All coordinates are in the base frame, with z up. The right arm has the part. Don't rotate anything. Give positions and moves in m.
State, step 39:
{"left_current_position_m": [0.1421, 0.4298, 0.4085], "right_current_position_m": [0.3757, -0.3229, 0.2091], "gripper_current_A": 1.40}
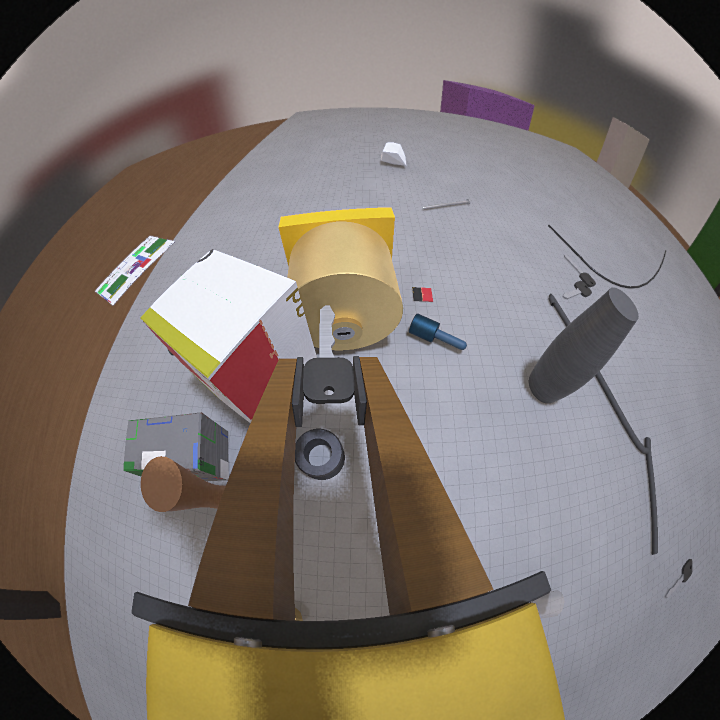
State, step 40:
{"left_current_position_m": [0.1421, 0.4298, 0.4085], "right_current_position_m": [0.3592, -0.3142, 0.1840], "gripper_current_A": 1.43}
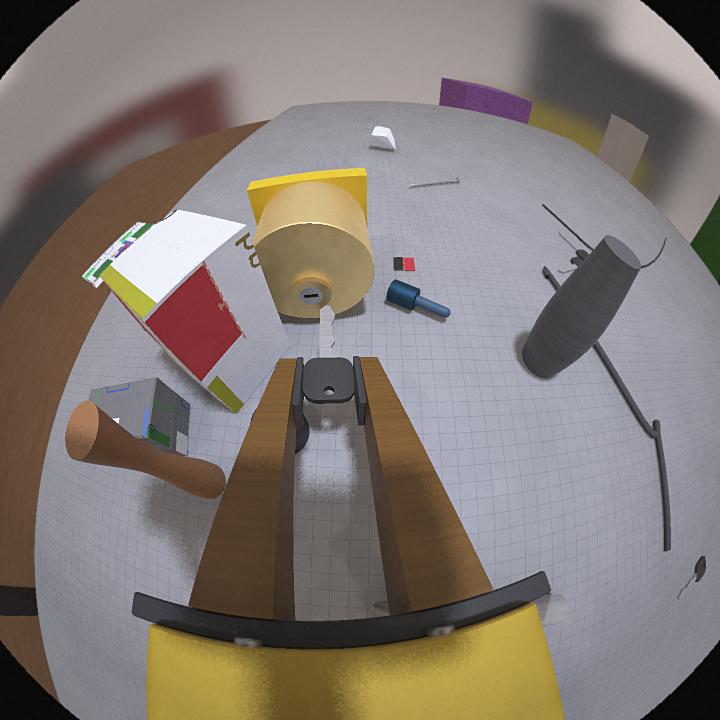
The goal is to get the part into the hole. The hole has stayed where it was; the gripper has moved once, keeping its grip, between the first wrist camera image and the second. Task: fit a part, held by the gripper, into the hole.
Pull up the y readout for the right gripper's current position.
-0.3142
